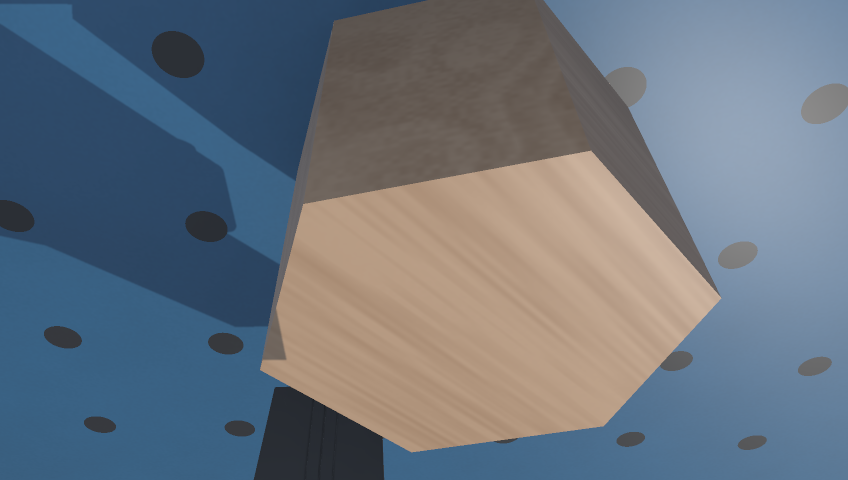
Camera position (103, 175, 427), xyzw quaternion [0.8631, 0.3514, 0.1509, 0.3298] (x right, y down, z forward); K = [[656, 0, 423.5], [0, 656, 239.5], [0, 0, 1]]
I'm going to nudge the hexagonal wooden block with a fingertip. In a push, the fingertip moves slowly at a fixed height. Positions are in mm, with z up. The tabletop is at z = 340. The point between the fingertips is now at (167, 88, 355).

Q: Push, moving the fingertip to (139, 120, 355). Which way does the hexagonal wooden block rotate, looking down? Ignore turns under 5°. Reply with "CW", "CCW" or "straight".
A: CW
